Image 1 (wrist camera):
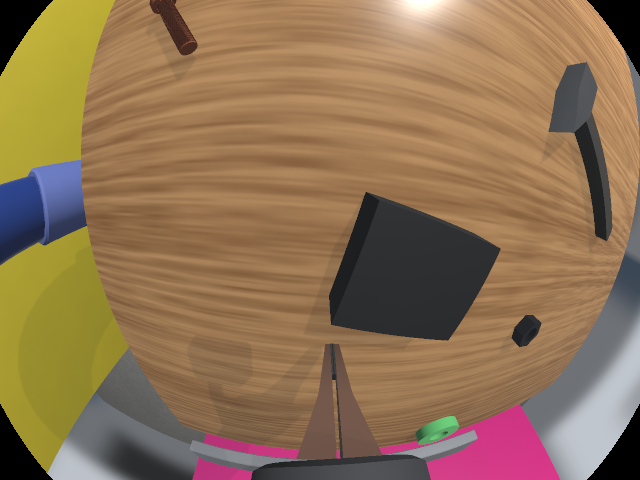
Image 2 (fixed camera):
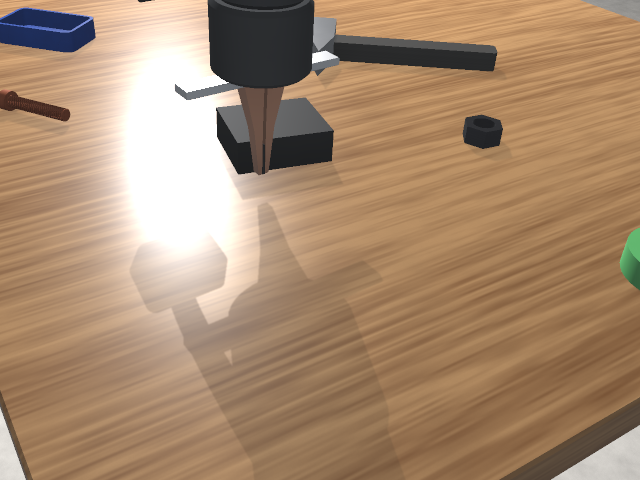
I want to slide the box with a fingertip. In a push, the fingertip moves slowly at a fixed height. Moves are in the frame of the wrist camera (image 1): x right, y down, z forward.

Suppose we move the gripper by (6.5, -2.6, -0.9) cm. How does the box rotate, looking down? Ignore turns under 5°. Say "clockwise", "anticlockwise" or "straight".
anticlockwise

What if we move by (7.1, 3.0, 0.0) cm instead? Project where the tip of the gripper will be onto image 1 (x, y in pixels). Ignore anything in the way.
(423, 372)

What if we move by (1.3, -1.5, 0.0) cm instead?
(352, 326)
